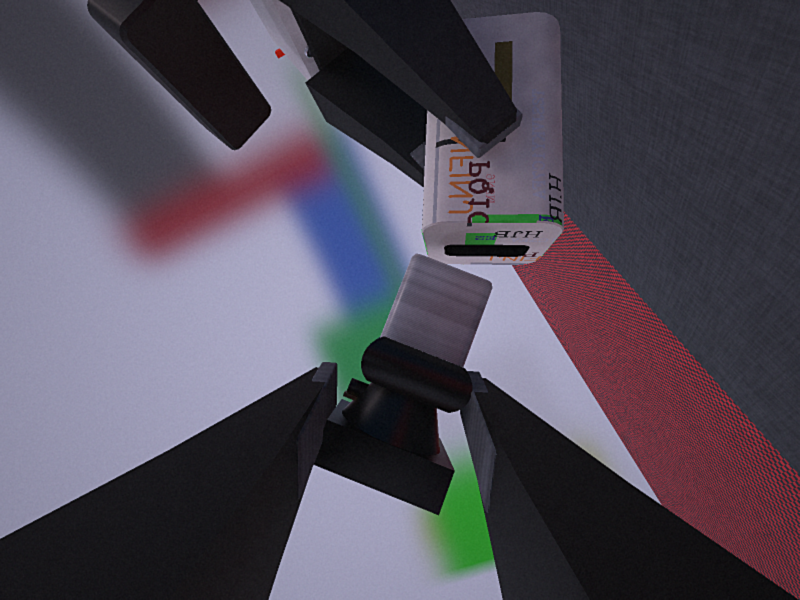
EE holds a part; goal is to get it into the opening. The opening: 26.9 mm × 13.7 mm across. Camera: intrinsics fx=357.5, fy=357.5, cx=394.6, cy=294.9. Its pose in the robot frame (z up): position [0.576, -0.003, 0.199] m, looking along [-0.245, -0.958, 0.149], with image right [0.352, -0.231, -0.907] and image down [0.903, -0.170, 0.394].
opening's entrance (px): (485, 250)
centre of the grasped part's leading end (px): (451, 270)
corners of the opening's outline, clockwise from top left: (443, 244), (531, 244), (523, 257), (444, 256)
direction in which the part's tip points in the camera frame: [0.36, -0.93, 0.09]
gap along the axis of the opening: 8.5 mm
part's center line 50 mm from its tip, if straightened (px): (445, 436)
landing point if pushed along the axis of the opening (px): (452, 245)
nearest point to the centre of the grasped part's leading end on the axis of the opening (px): (484, 275)
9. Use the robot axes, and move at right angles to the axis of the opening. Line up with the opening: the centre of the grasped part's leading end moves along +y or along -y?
-y
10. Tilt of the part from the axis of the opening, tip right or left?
right
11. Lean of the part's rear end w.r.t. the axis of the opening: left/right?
left
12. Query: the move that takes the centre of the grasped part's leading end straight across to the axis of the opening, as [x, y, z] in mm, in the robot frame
[4.3, -7.0, -9.4]
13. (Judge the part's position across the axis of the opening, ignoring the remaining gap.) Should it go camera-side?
No.
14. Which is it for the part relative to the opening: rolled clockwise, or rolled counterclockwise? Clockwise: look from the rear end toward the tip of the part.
clockwise
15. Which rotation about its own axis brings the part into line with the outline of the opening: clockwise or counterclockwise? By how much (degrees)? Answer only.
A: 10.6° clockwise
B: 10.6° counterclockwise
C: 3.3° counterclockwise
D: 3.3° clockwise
B
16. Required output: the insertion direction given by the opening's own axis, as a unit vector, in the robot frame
[-0.91, 0.00, -0.42]
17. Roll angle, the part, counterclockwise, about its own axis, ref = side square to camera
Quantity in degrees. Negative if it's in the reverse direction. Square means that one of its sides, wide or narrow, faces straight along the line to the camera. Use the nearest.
-5.7
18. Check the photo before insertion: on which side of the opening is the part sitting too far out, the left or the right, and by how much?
The left, 10.6 mm
